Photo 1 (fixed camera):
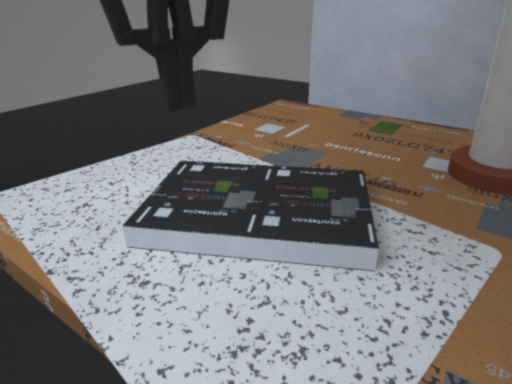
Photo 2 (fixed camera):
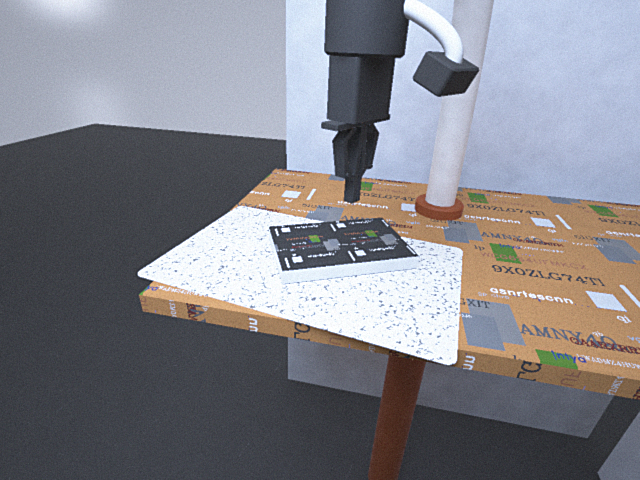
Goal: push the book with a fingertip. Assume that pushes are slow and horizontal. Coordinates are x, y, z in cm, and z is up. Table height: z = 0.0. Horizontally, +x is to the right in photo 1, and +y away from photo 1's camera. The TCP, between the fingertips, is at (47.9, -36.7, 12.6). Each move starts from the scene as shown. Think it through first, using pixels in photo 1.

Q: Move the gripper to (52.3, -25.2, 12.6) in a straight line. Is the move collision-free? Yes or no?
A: Path of the gripper's tip: (179, 107) to (259, 68)
Height above the table: 12.6 cm to 12.6 cm
Nothing is in the way.
Answer: Yes

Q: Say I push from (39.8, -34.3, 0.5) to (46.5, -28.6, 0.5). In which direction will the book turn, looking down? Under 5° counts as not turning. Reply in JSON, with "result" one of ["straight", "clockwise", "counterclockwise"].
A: Center of mass: (258, 204)
Path: (95, 260) to (195, 218)
Looking along the push, its line passes 2.7 cm left of the center of mass.
Pushing on the left turns it clockwise.
Answer: {"result": "clockwise"}

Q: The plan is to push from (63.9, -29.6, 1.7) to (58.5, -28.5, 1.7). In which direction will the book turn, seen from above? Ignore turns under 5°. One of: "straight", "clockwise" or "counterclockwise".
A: Center of mass: (258, 204)
Path: (399, 209) to (333, 204)
Looking along the push, its line passes 0.1 cm right of the center of mass.
That leaves almost no lever to turn it.
Answer: straight

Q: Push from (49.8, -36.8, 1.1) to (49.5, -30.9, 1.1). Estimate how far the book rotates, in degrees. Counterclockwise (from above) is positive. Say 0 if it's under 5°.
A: Center of mass: (258, 204)
Path: (226, 275) to (228, 227)
Looking along the push, its line passes 2.7 cm left of the center of mass.
Pushing on the left turns it clockwise.
Answer: -8

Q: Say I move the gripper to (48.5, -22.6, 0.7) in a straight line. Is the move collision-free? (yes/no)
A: Path of the gripper's tip: (179, 107) to (223, 184)
Height above the table: 12.6 cm to 0.7 cm
After 16.4 cm, a finger hits the book at (217, 177).
Answer: no

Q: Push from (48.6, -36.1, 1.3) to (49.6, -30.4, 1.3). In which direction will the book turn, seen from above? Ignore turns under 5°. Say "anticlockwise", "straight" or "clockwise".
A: Center of mass: (258, 204)
Path: (209, 266) to (229, 221)
Looking along the push, its line passes 1.8 cm left of the center of mass.
Pushing on the left turns it clockwise.
Answer: clockwise

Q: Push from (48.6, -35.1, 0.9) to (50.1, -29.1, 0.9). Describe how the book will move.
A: Center of mass: (258, 204)
Path: (211, 261) to (236, 217)
Looking along the push, its line passes 1.4 cm left of the center of mass.
Pushing on the left turns it clockwise.
Answer: It slides, and turns clockwise by about 5° (seen from above).

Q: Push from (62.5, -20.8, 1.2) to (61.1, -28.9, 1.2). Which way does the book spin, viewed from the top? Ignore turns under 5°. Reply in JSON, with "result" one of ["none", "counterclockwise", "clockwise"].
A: Center of mass: (258, 204)
Path: (357, 171) to (363, 210)
Looking along the push, its line passes 9.2 cm left of the center of mass.
Pushing on the left turns it clockwise.
Answer: {"result": "clockwise"}
